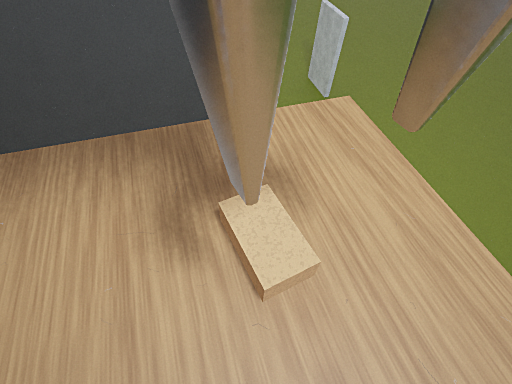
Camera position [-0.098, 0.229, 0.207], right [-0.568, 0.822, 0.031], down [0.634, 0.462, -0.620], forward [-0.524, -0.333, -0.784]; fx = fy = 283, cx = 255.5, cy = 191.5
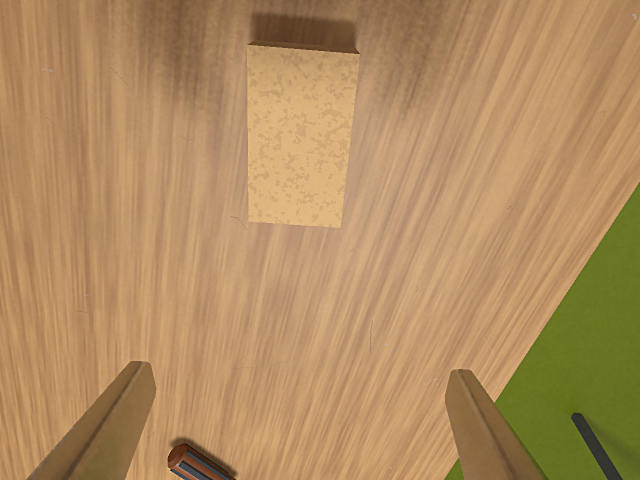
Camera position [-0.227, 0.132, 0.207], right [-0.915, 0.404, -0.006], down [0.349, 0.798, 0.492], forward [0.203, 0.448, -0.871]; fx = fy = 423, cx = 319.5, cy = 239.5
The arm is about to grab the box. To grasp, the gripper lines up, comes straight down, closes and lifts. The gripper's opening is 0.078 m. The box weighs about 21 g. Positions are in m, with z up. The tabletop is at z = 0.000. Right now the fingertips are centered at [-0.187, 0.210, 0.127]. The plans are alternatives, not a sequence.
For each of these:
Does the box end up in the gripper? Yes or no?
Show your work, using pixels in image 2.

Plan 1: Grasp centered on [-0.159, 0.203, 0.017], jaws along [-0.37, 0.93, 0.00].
Open fingertips: [191, 161] and [312, 260]
Their height above the table: 0.017 m
Way in: clear.
The fingers overlap it by 0.008 m from their tips.
They meet a corner or a slope.
That's too steep for friction to hold.
Answer: No

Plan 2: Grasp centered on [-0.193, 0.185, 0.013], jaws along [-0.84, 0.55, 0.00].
Open fingertips: [218, 141] and [382, 167]
Their height above the table: 0.013 m
Way in: clear.
The fingers overlap it by 0.011 m from their tips.
Width at the pads: 0.045 m
Once gripped, the pads press on it about 5° from head-on.
Weight: about 21 g
Center of mass: [300, 138], 0.007 m horizontally from the middle of where it's gripped
The pads can hold that.
Answer: Yes

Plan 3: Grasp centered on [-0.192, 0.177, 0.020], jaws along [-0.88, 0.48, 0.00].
Open fingertips: [203, 135] and [376, 150]
Their height above the table: 0.020 m
Way in: clear.
The fingers overlap it by 0.005 m from their tips.
Width at the pads: 0.044 m
Once gripped, the pads press on it head-on.
Weight: about 21 g
Center of mass: [300, 138], 0.000 m horizontally from the middle of where it's gripped
The pads can hold that.
Answer: Yes
